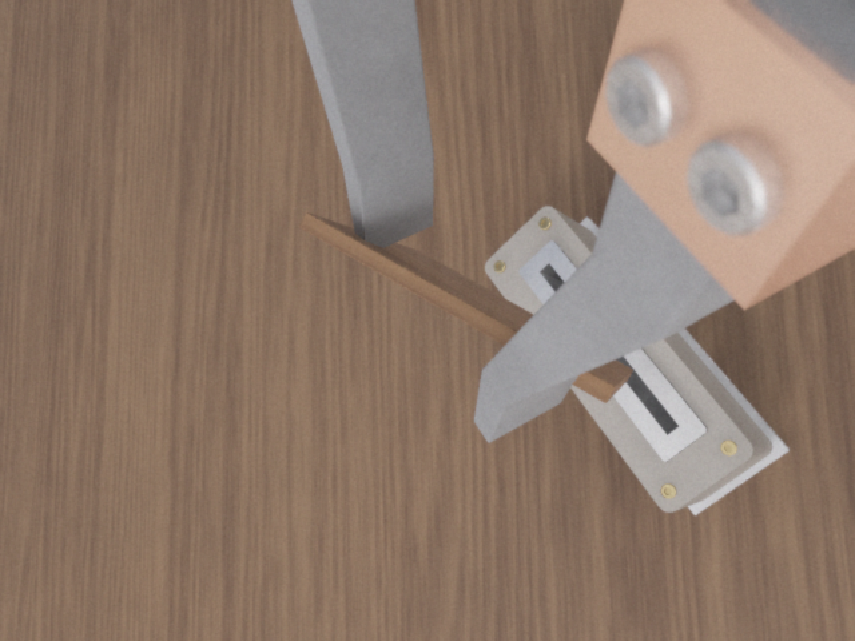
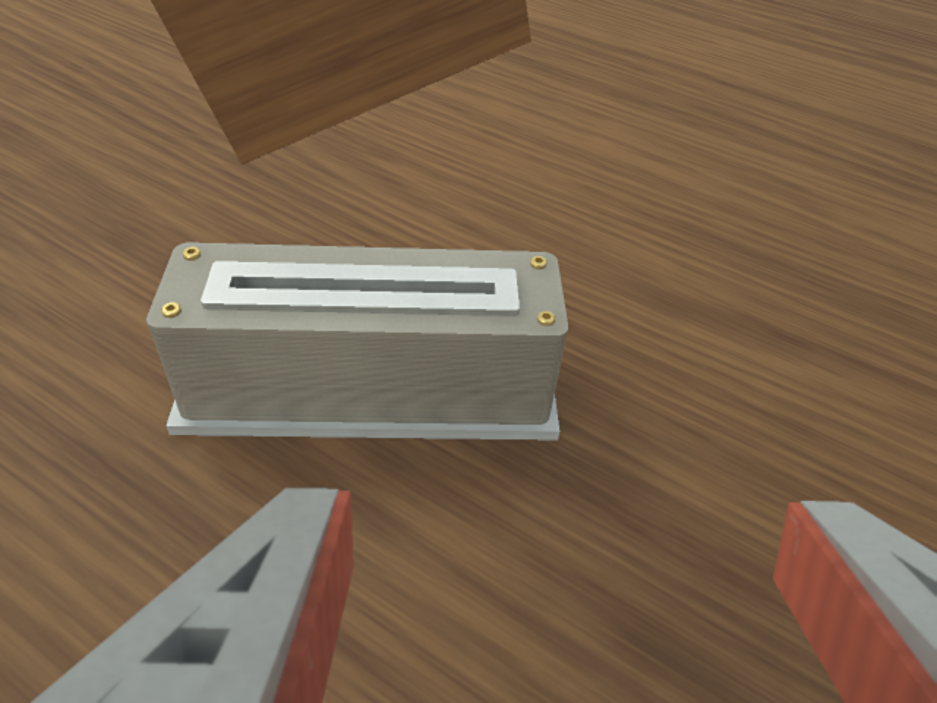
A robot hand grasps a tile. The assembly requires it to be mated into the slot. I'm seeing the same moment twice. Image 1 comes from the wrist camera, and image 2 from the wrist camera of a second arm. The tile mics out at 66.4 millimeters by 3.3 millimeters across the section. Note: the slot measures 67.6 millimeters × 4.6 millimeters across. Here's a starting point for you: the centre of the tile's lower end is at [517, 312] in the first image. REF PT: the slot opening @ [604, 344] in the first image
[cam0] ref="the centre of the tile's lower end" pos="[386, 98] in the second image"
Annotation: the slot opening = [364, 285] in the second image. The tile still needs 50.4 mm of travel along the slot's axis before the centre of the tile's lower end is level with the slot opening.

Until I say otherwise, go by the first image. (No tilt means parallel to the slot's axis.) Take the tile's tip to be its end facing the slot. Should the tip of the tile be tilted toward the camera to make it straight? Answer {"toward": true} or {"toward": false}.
{"toward": true}

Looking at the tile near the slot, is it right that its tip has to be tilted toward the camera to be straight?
Yes

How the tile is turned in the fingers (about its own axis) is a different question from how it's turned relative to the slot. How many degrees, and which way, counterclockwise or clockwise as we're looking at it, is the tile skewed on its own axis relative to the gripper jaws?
22 degrees counterclockwise

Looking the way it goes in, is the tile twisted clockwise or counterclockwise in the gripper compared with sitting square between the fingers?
It's twisted counterclockwise in the gripper.

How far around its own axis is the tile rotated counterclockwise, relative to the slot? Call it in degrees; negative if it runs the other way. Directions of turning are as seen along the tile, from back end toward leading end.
21

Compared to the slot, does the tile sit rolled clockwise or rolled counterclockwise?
counterclockwise

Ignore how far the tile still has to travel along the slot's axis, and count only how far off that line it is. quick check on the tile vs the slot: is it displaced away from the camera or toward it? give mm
away from the camera, 7.0 mm

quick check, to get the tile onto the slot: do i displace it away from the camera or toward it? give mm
toward the camera, 7.0 mm

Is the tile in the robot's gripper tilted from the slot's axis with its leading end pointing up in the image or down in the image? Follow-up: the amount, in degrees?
up, 1 degree
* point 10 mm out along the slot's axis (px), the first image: [593, 341]
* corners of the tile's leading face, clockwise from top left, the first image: [417, 250], [633, 369], [627, 381], [412, 260]
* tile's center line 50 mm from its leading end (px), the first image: [469, 304]
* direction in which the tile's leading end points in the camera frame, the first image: [0.32, 0.03, 0.95]
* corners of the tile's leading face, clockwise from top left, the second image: [238, 156], [524, 35], [531, 42], [242, 165]
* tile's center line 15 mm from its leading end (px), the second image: [366, 34]
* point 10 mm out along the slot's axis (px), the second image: [362, 254]
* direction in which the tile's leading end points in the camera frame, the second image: [0.18, 0.57, 0.80]
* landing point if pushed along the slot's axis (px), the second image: [391, 280]
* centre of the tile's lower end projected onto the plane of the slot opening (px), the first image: [586, 331]
